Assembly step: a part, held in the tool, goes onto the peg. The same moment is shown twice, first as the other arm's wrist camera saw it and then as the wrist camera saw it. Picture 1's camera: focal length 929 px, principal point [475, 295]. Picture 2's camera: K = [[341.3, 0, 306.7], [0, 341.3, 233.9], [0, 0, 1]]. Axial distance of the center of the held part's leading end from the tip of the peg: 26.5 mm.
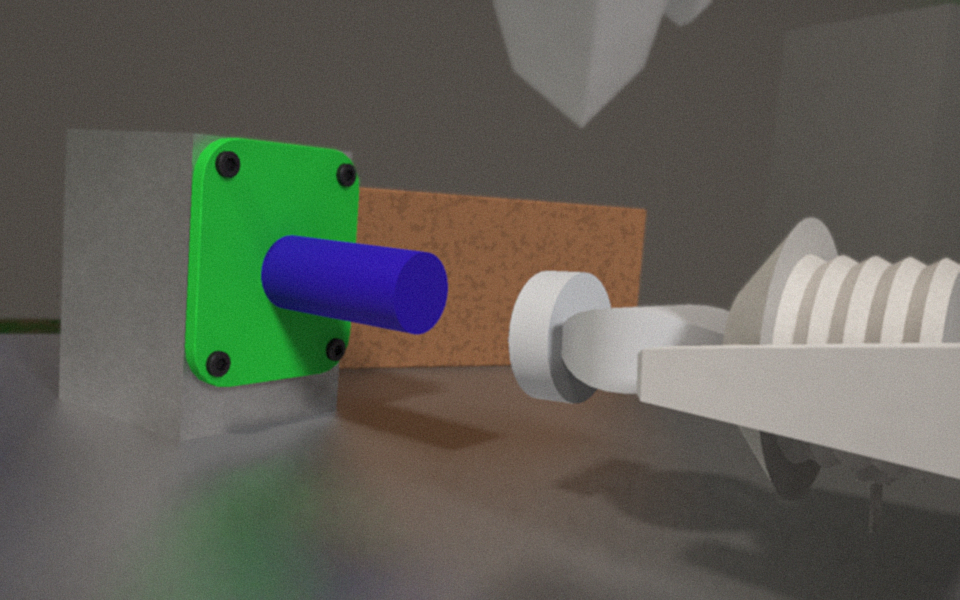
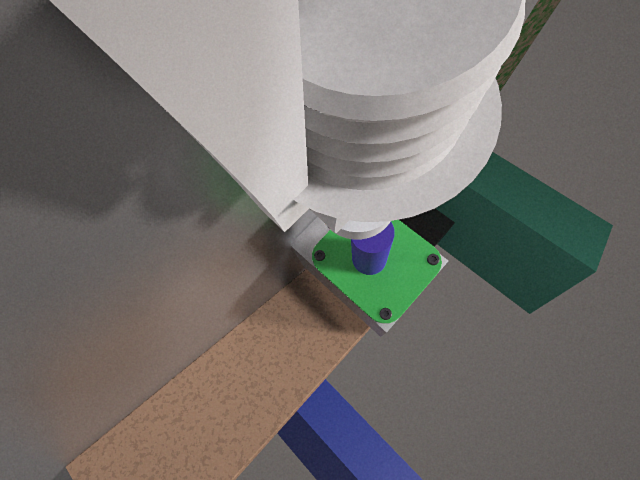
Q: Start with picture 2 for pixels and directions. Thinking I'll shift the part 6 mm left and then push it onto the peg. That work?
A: Not yet. That move goes the wrong way. Tilt the part's tail end 3.0° left and 2.8° to the far side, pivoting on its leading end. Move the part 6 mm right. Then slide it straight on.
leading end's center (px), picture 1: [543, 334]
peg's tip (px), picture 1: [421, 293]
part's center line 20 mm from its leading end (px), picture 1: [643, 343]
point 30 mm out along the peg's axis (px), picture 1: [551, 314]
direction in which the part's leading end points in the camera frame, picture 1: [-0.81, -0.05, 0.59]
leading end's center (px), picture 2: [356, 202]
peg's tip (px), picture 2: [372, 232]
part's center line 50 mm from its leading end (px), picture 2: [369, 91]
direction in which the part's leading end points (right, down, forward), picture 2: [0.09, 0.27, 0.96]
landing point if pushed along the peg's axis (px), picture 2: [356, 231]
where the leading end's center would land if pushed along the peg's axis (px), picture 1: [432, 314]
